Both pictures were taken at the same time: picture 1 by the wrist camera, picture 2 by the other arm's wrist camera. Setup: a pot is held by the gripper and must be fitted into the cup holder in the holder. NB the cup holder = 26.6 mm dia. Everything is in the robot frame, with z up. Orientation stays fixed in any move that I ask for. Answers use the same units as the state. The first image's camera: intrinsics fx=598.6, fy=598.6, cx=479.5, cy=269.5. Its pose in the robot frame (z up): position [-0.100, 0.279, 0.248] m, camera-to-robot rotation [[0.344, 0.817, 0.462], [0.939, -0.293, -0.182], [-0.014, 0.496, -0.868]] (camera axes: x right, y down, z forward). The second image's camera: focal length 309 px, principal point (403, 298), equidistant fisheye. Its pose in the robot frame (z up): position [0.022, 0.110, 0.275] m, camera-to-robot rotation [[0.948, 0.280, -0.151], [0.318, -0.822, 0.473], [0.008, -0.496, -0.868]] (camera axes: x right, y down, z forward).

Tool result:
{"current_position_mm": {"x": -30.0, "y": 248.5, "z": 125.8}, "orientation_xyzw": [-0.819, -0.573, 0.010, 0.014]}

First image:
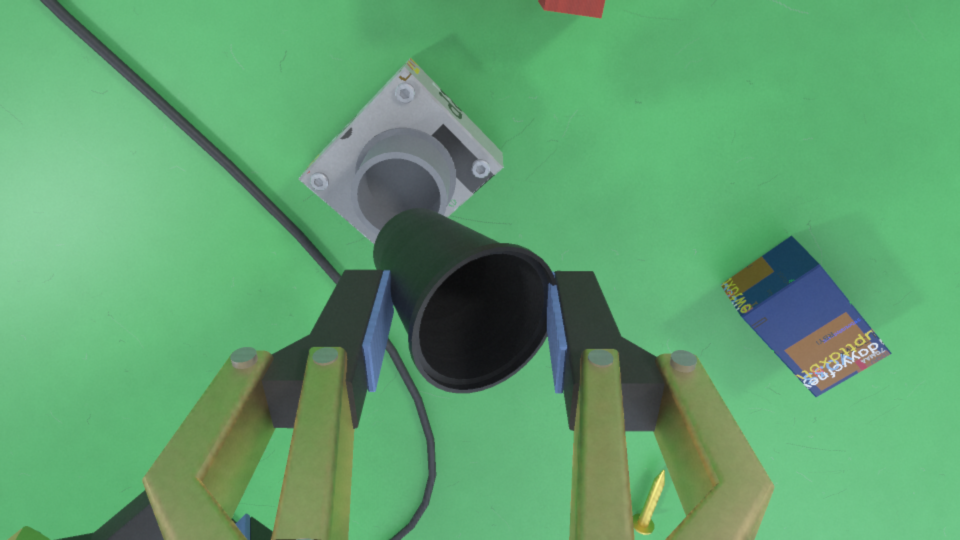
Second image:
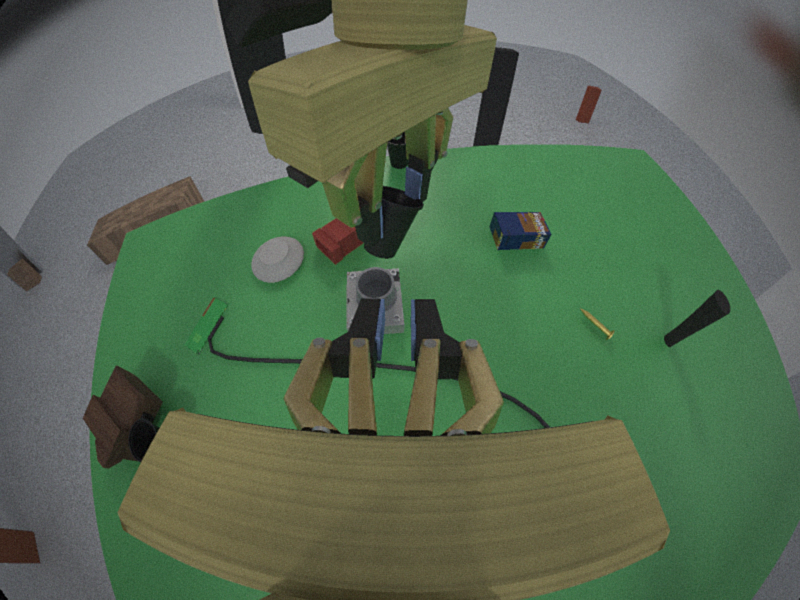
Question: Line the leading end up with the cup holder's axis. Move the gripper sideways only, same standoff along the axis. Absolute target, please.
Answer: {"x": -33.2, "y": 240.8, "z": 125.8}
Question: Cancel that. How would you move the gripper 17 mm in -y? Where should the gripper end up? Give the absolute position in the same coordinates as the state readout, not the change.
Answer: {"x": -30.0, "y": 231.5, "z": 125.8}
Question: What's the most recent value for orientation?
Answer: [-0.819, -0.573, 0.010, 0.014]
